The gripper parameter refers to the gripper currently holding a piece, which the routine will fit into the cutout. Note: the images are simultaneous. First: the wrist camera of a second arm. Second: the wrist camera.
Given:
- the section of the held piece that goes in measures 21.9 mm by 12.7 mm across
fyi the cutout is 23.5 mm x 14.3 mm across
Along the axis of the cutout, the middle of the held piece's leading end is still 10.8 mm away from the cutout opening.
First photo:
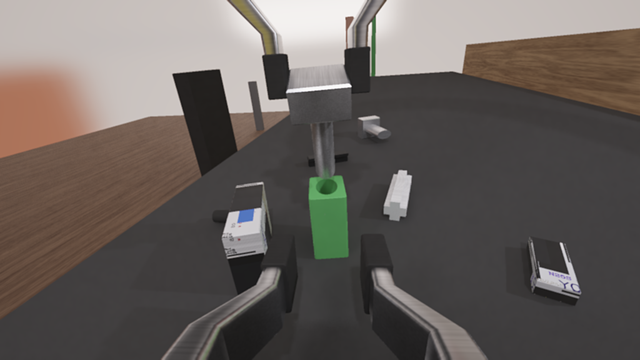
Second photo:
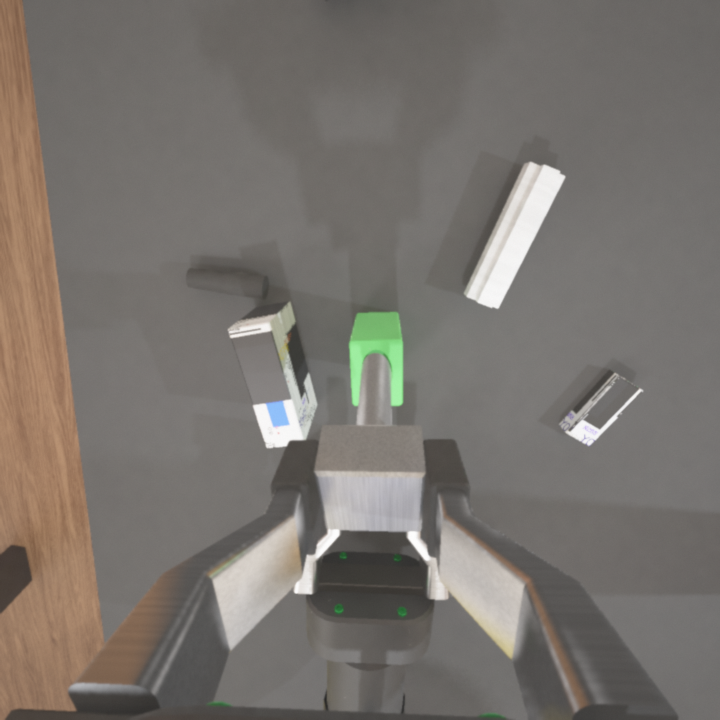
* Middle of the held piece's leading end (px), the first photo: (325, 168)
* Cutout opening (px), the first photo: (326, 186)
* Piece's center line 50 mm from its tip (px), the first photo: (319, 96)
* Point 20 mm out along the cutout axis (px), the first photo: (324, 157)
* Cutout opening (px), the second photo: (376, 374)
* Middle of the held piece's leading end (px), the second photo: (376, 373)
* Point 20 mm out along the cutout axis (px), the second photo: (375, 394)
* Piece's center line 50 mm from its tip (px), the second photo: (372, 474)
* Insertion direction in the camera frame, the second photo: [0.05, -0.37, 0.93]
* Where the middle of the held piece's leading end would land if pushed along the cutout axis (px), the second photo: (376, 363)
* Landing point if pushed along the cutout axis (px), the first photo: (326, 183)

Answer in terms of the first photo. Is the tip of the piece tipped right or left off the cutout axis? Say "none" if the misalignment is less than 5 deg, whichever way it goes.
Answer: none

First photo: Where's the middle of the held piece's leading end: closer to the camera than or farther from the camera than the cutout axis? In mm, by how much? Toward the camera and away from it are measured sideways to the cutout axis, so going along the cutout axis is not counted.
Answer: Farther, 5.0 mm

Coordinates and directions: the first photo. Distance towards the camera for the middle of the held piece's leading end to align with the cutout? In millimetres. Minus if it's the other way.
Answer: +5.0

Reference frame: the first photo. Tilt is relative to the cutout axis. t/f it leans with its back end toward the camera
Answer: true

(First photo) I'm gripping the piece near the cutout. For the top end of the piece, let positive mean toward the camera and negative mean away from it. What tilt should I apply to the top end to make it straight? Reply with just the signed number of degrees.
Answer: -17
